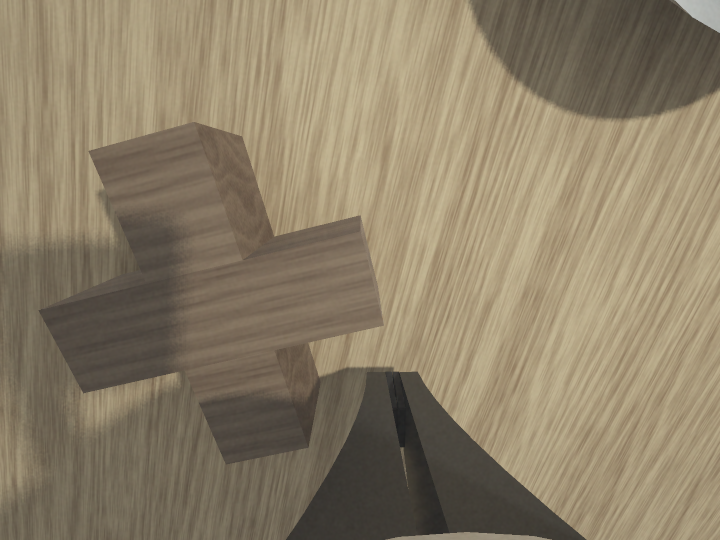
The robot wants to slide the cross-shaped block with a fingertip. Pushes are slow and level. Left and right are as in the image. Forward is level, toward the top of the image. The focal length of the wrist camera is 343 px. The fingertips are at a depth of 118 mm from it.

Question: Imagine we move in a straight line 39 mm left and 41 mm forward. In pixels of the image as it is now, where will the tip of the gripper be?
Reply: (270, 275)

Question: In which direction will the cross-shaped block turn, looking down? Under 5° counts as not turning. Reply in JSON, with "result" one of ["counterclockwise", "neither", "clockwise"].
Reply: {"result": "counterclockwise"}
